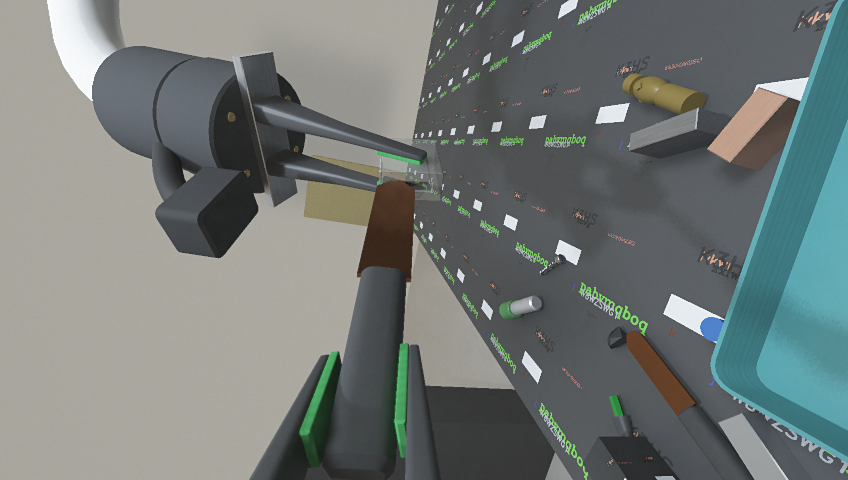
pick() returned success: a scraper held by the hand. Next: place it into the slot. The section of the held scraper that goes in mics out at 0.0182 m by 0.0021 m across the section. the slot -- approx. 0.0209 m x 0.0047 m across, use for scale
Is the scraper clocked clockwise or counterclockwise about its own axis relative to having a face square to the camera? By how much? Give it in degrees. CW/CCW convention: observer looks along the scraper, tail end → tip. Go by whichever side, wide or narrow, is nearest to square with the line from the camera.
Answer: 1.4 deg counterclockwise
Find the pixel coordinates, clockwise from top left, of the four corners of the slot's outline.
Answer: [391, 181], [431, 183], [431, 191], [390, 189]
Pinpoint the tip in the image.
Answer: [397, 181]
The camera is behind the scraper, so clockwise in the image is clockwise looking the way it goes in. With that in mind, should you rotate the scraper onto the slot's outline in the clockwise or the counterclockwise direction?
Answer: Rotate it in the counterclockwise direction.
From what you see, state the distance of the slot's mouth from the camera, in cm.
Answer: 17.5 cm
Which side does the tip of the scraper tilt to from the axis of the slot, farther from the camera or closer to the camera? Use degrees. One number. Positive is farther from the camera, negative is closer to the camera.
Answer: -0.3
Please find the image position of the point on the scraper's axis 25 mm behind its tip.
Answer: [393, 209]
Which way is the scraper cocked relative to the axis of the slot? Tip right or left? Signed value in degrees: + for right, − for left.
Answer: +3.8
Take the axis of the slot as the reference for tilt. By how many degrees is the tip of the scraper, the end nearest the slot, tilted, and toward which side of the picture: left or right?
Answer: 3.8° to the right
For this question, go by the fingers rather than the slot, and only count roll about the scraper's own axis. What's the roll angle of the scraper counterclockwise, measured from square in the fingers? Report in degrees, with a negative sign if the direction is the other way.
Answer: -13.9
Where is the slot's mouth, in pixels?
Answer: [411, 186]
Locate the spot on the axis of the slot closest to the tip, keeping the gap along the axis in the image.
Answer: [411, 189]
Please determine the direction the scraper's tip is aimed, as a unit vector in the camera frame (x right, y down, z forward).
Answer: [0.00, -0.62, 0.79]
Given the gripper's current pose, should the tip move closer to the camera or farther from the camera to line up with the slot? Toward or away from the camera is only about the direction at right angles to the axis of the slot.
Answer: farther
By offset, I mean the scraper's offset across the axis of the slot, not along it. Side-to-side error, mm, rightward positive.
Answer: -7.1 mm
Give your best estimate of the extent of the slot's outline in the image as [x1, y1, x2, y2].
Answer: [390, 181, 431, 191]
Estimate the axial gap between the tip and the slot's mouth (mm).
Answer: 3.6
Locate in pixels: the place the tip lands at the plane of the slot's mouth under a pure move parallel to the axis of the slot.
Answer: [397, 178]
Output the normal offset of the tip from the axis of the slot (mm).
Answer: 8.6
